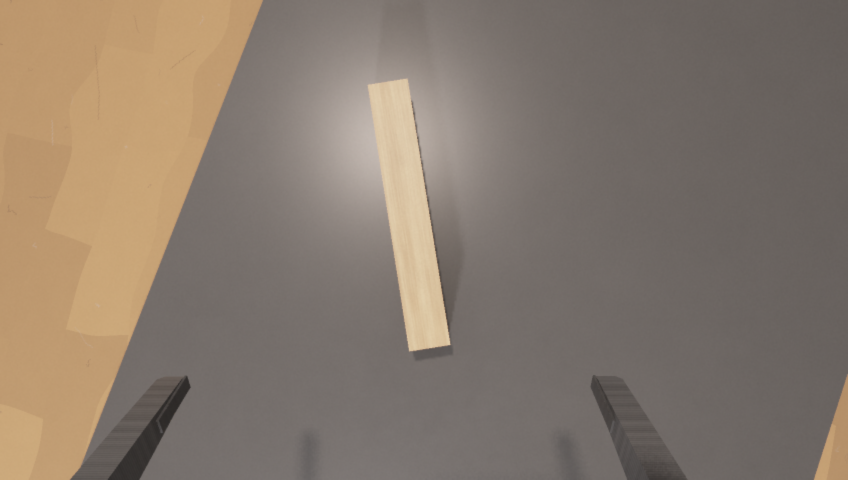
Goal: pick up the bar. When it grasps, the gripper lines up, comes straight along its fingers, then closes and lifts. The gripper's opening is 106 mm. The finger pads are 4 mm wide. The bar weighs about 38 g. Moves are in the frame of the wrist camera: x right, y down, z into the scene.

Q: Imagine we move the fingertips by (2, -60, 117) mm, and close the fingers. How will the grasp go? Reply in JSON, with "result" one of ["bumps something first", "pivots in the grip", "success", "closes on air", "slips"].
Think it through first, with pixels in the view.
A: Open fingertips: (305, 196) and (513, 195)
Their height above the table: 18 mm
Way in: clear.
The fingers overlap it by 6 mm from their tips.
Width at the pads: 21 mm
Once gripped, the pads press on it about 10° from head-on.
Weight: about 38 g
Center of mass: (409, 215)
The pads can hold that.
Answer: {"result": "success"}
